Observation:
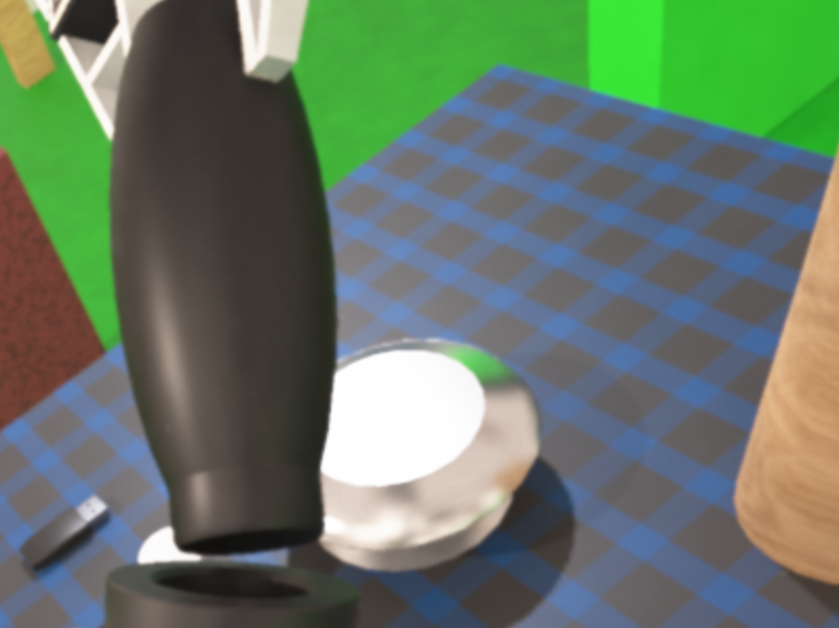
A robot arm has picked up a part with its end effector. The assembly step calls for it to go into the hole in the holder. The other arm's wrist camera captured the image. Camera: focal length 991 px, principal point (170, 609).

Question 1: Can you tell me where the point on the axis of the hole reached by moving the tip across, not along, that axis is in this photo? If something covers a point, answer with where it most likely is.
(235, 542)
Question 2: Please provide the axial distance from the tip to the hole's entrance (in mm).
5.5
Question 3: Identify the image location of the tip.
(249, 543)
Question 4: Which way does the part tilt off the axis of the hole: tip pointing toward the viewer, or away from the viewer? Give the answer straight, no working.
Toward
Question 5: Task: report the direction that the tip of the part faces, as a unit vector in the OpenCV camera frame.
[0.09, 0.99, -0.10]
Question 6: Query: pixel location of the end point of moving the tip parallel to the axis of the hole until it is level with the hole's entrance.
(247, 582)
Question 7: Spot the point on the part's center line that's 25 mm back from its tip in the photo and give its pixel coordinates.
(232, 368)
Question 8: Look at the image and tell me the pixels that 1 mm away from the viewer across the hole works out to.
1.3
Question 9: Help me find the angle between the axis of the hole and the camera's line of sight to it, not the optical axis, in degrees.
80
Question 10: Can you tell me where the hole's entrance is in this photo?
(232, 581)
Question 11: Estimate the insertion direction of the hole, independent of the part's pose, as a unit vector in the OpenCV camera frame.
[-0.05, 0.98, 0.21]
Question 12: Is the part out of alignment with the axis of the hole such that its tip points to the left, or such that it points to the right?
Right
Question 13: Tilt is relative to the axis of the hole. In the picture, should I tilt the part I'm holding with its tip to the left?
Yes
